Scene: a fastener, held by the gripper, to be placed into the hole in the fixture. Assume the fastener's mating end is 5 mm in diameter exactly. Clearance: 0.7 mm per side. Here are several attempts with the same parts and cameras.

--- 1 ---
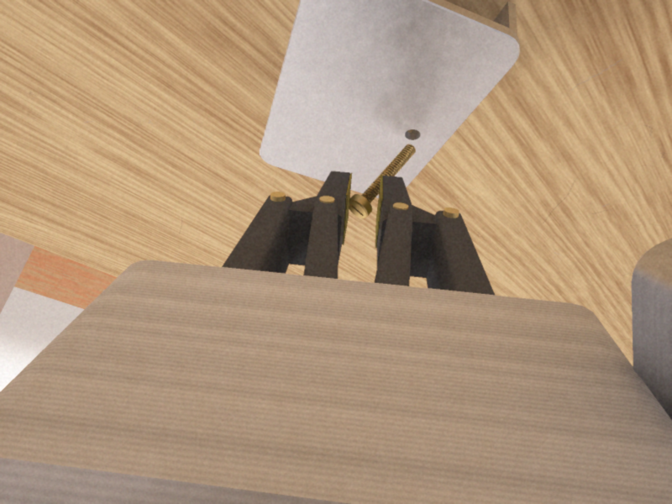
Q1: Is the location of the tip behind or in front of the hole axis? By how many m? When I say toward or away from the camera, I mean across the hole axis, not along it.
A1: 0.0013 m behind
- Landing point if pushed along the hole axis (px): (412, 136)

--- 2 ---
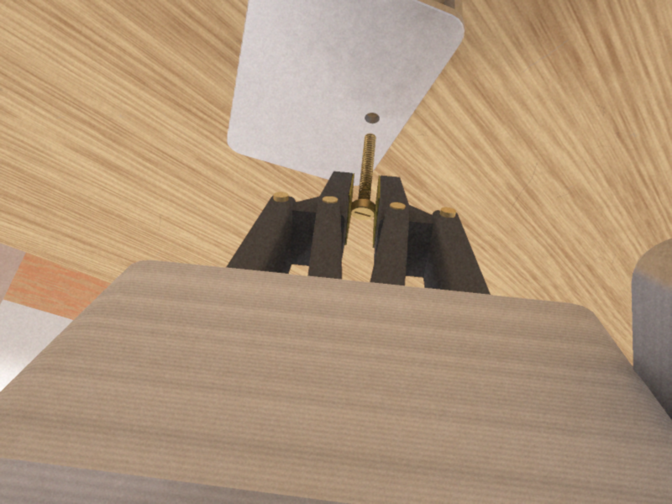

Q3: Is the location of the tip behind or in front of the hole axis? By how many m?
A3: 0.0000 m
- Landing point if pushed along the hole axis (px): (372, 118)

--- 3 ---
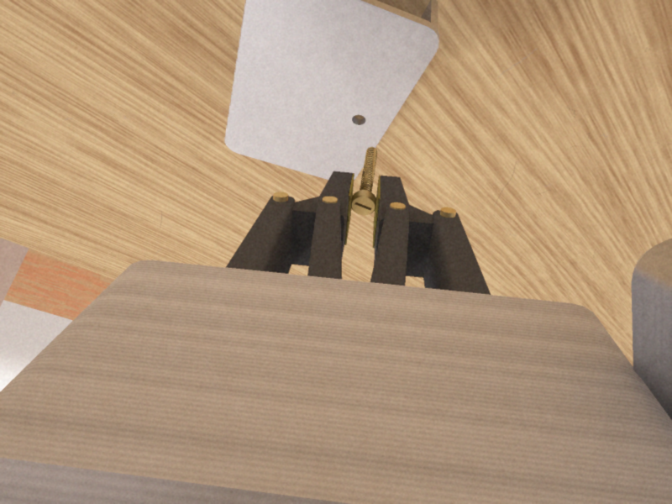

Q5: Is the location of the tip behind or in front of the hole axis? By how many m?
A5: 0.0033 m in front
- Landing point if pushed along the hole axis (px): (375, 116)
